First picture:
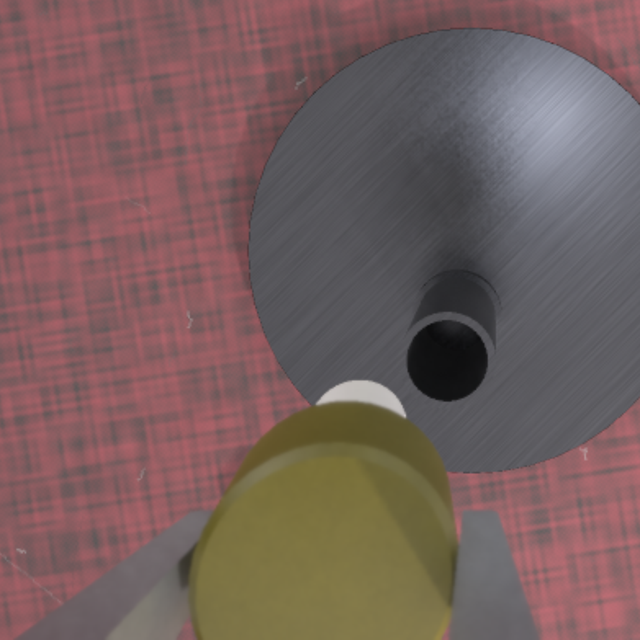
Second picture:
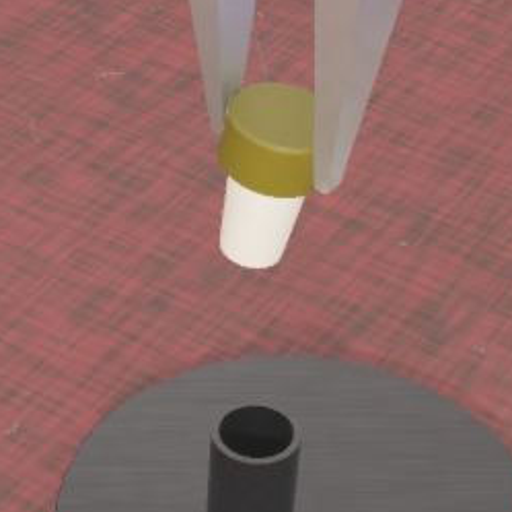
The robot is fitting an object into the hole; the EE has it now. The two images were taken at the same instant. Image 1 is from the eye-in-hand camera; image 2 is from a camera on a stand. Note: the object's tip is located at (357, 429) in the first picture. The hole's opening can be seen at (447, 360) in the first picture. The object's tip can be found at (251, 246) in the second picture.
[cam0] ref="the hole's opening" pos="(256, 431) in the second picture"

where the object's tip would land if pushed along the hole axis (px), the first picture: (402, 336)
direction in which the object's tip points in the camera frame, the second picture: [-0.23, 0.71, 0.67]
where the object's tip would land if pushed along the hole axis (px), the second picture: (240, 400)
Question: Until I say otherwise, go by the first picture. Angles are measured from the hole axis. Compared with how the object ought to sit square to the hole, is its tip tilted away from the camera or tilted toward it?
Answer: Away from the camera
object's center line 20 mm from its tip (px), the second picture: (266, 184)
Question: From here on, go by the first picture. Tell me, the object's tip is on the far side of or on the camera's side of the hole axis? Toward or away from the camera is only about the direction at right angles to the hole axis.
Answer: camera's side
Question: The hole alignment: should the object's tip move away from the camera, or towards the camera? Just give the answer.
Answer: away
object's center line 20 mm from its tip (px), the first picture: (346, 485)
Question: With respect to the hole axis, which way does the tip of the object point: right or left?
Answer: left
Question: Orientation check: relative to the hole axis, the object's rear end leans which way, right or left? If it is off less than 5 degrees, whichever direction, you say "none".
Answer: right
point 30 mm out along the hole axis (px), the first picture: (436, 410)
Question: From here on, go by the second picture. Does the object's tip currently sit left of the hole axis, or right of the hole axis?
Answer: left
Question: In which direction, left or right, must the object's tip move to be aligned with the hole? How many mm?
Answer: 4.9 mm right
